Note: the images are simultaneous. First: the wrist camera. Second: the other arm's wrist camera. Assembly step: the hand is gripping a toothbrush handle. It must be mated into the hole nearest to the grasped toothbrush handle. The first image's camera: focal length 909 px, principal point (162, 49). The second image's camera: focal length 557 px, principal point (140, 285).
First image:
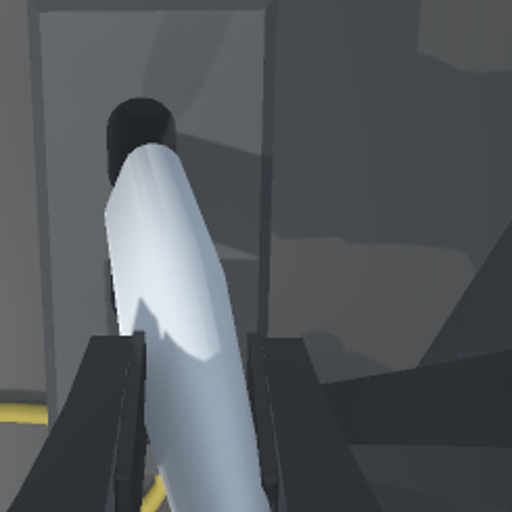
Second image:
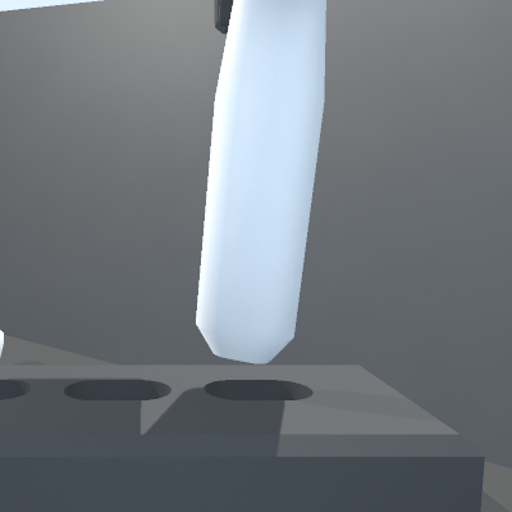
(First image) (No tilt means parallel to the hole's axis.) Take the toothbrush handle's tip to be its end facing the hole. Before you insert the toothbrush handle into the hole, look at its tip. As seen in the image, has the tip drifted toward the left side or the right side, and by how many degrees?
The left side, 6 degrees
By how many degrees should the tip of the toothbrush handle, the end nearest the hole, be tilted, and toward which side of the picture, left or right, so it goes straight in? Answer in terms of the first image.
6° to the right
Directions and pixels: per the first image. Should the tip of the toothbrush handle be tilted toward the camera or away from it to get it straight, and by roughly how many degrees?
Toward the camera, 4°
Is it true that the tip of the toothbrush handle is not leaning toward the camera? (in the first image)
Yes
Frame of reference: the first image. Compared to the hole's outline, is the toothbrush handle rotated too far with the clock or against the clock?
with
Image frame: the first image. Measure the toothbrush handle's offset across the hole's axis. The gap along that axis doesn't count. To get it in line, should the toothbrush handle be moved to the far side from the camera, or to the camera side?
To the camera side, 2.5 mm.
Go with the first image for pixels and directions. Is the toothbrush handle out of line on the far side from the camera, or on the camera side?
On the far side from the camera, 2.5 mm.
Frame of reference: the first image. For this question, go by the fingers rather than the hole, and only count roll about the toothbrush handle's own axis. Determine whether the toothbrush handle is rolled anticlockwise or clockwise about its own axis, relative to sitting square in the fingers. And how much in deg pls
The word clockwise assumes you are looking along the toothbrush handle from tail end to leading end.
23° clockwise
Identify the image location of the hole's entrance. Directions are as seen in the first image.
(141, 150)
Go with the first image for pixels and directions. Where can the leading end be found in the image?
(140, 182)
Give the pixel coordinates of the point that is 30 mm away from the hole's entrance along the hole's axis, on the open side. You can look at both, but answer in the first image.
(138, 257)
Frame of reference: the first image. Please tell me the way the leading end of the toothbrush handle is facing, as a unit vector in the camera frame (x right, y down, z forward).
[-0.11, -0.22, 0.97]
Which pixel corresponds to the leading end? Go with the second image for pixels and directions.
(241, 355)
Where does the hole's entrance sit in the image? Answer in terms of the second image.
(257, 389)
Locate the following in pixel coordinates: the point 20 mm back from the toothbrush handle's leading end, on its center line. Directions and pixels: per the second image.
(255, 216)
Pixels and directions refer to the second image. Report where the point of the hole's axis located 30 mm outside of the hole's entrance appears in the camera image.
(263, 180)
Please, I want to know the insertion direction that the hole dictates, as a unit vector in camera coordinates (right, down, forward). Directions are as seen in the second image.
[0.00, 0.99, 0.13]
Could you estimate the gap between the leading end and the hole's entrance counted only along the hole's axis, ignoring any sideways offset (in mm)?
5.1
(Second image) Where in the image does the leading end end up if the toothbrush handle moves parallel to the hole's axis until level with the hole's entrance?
(240, 389)
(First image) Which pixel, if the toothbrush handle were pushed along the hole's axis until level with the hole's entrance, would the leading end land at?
(141, 167)
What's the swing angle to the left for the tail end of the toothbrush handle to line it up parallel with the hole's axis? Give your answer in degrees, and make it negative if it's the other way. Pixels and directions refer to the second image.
5
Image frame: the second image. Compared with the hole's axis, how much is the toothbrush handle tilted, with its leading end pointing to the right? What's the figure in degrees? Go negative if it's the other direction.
-5
